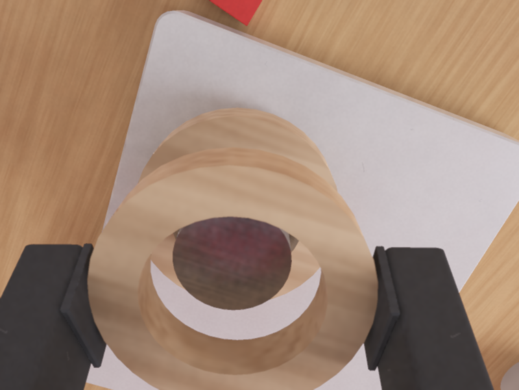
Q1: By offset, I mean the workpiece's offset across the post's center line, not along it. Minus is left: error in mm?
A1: 1 mm
